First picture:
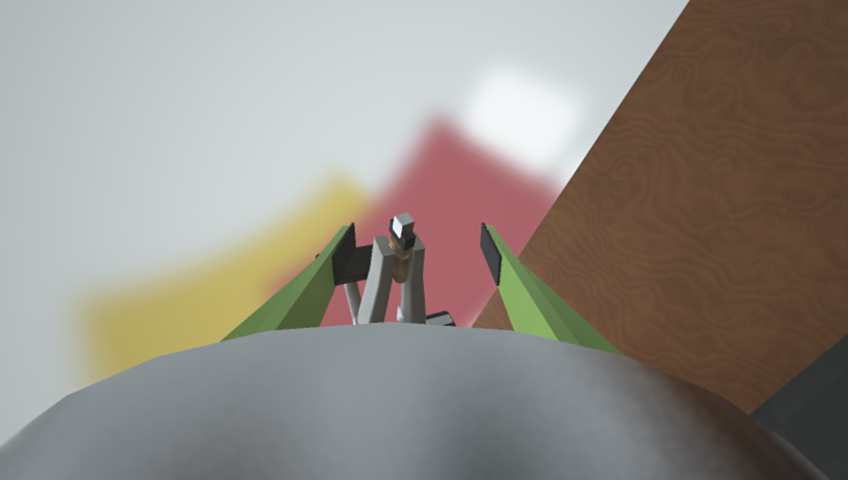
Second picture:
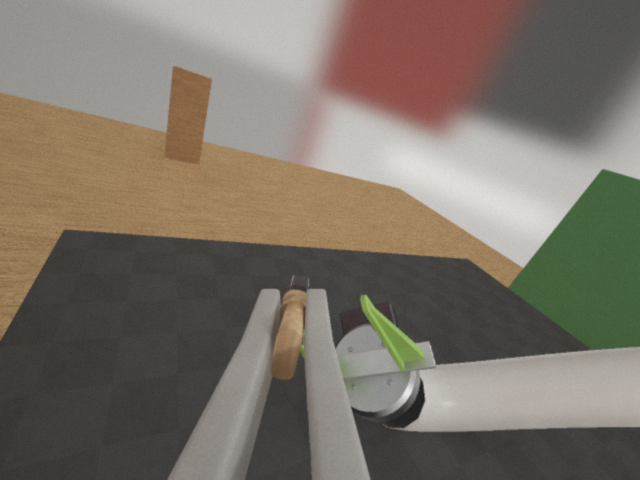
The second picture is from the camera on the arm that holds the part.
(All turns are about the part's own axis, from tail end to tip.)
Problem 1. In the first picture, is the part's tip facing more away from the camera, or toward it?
toward
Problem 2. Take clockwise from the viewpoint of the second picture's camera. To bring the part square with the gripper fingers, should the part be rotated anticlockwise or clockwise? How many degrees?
anticlockwise, 12 deg
